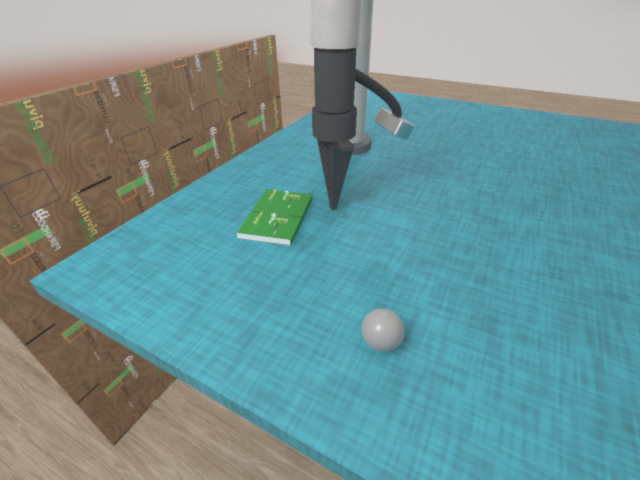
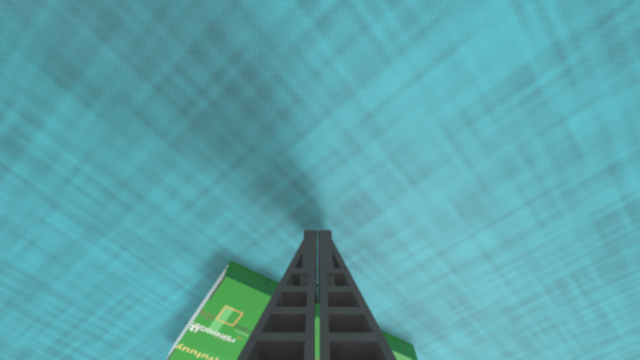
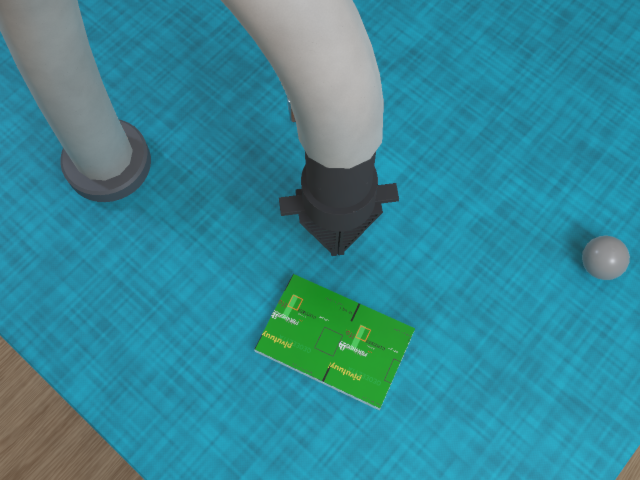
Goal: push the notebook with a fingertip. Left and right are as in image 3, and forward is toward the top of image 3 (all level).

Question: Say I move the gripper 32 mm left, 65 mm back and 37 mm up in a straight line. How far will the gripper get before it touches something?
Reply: All the way
